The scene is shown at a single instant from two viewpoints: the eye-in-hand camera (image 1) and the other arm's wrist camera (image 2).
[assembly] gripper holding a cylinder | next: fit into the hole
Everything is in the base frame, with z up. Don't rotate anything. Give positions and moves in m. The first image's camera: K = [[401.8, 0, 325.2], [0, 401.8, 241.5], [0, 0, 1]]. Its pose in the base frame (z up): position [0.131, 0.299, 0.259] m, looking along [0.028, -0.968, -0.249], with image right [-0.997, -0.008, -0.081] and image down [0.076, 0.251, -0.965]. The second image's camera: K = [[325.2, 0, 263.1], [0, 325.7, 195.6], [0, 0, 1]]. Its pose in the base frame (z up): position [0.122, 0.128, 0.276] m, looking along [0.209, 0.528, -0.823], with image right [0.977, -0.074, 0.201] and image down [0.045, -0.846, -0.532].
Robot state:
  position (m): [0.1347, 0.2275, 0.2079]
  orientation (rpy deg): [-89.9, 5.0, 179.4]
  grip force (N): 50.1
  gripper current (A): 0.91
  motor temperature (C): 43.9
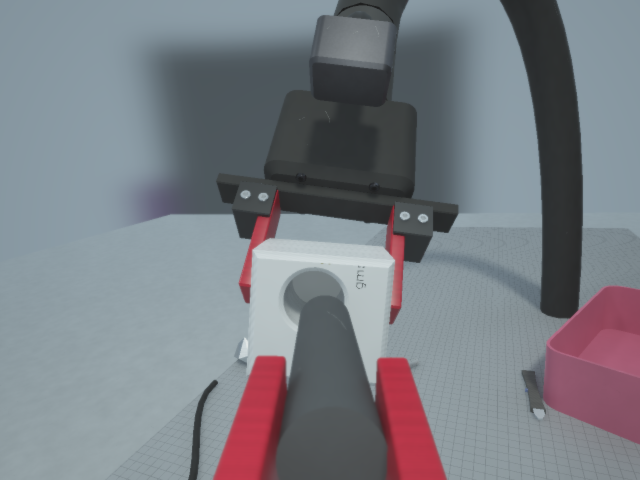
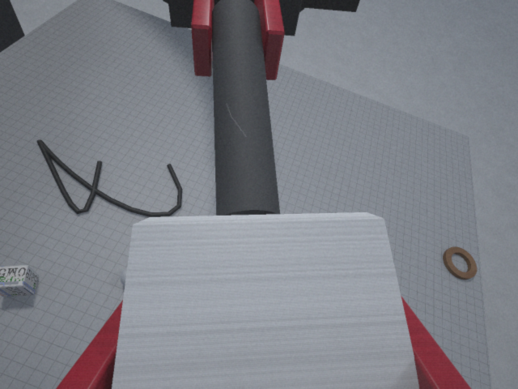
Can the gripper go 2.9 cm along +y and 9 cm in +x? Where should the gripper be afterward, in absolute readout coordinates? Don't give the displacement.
[0.2247, 0.2565, 0.2079]
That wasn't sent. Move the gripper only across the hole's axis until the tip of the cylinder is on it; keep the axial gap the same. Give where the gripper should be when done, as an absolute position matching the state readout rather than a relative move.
[0.1384, 0.2268, 0.2130]
